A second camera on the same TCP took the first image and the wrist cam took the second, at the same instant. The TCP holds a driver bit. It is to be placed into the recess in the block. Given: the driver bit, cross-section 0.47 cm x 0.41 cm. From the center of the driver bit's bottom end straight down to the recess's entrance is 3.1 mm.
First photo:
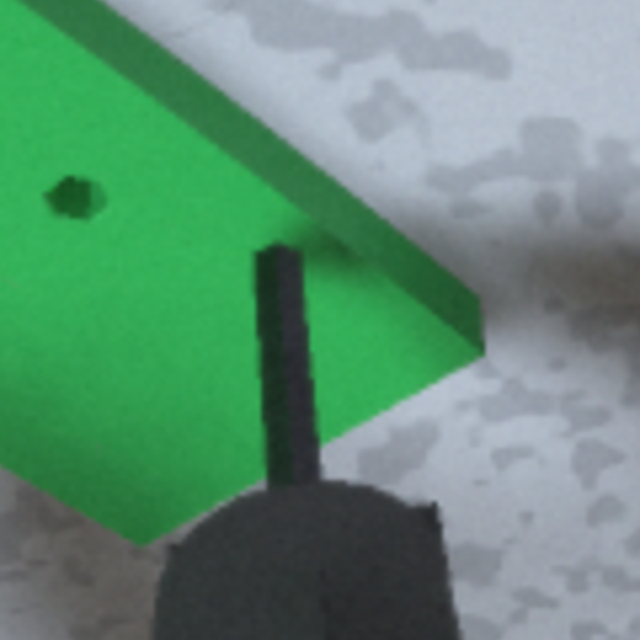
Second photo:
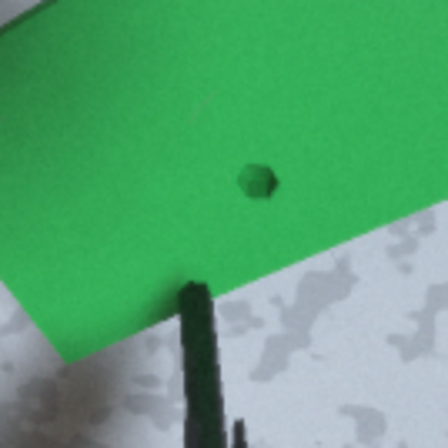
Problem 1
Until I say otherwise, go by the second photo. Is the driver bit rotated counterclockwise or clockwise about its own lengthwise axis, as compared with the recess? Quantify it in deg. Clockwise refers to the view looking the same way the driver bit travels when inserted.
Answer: 10° clockwise
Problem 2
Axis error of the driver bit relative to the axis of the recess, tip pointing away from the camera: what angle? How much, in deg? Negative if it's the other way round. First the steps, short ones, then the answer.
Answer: Tip at [195, 293]
20 mm back along its center line: [203, 392]
If it were straight, that would be at [179, 381]
The difference has a component of 8.7 px farther from the camera
At about 6.66 px/mm, that's 8.7 / 6.66 = 1.3 mm
Its tail end leans asin(1.3 / 20) = 4° that way, so its tip points closer to the camera
Answer: -4
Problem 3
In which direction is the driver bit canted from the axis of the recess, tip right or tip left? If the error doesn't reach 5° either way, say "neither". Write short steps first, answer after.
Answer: Tip at [195, 293]
20 mm back along its center line: [203, 392]
If it were straight, that would be at [179, 381]
The difference has a component of 25.2 px right
At about 8.37 px/mm, that's 25.2 / 8.37 = 3.0 mm
Its tail end leans asin(3.0 / 20) = 9° that way, so its tip points left
Answer: left
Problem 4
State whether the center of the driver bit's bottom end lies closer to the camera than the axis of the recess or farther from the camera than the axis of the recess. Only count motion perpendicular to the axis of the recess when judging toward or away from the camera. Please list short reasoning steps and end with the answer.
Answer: The second photo: tip at [195, 293], recess at [257, 183]
The first photo: tip at [277, 261], recess at [77, 201]
Let g be the gap along the axis, d the offset away from the second photo's camera, and s the offset to the right in the second photo
s ≈ -6.0 mm
In the second photo it looks 15.5 mm out along the axis: 0.44 g + 0.9 d + 0.04 s = 15.5
In the first photo it looks 3.3 mm out along the axis: 0.7 g - 0.19 d - 0.69 s = 3.3
Solving: g = 3.1 mm, d = 16.0 mm
Answer: farther
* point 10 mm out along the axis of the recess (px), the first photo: [69, 287]
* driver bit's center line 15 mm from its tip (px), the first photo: [286, 377]
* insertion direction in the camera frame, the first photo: [0.05, -0.86, 0.51]
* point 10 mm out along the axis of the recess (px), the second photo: [253, 219]
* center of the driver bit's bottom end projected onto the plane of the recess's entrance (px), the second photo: [197, 281]
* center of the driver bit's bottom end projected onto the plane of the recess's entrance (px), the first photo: [276, 235]
